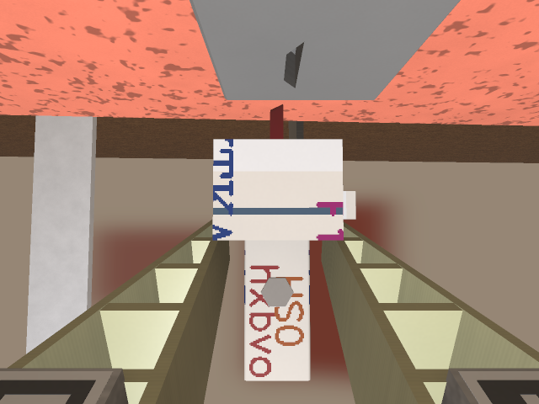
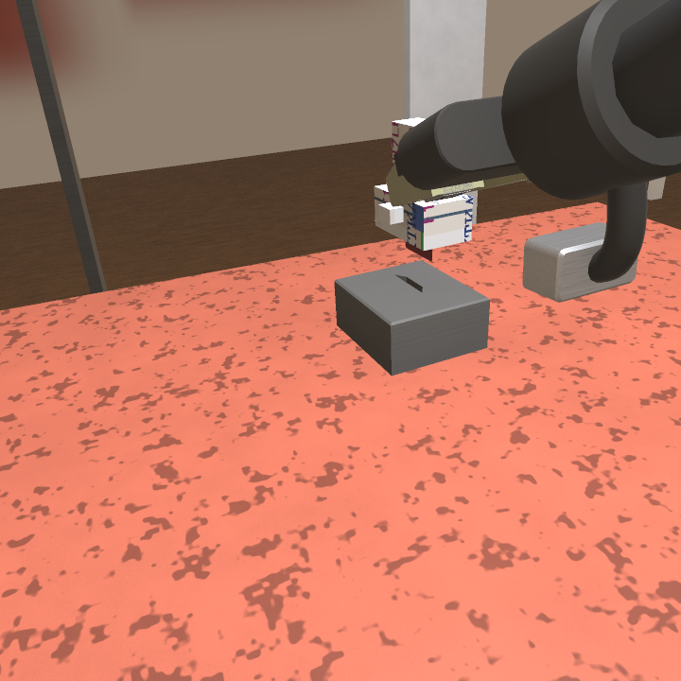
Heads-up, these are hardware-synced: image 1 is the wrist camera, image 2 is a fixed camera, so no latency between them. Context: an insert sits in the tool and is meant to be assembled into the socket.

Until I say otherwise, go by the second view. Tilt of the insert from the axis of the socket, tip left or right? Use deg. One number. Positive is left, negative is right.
0
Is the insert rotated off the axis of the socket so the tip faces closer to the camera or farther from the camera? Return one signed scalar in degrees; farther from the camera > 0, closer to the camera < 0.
0
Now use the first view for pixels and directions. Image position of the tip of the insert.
(275, 118)
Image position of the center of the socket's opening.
(292, 68)
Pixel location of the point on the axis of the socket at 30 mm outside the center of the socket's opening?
(292, 153)
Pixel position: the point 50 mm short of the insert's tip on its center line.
(275, 268)
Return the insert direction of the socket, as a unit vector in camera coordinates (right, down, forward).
[0.00, -1.00, 0.06]
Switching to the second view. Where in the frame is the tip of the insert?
(421, 254)
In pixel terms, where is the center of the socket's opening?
(411, 282)
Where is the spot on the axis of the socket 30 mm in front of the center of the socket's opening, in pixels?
(411, 237)
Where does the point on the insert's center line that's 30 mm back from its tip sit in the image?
(421, 206)
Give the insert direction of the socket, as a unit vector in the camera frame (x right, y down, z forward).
[0.06, 0.89, 0.46]
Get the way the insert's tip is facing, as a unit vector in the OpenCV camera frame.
[0.06, 0.89, 0.45]
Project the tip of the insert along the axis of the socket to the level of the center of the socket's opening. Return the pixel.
(420, 281)
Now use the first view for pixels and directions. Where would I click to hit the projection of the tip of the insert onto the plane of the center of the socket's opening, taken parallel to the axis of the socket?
(275, 65)
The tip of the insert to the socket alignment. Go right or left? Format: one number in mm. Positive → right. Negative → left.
+5.6
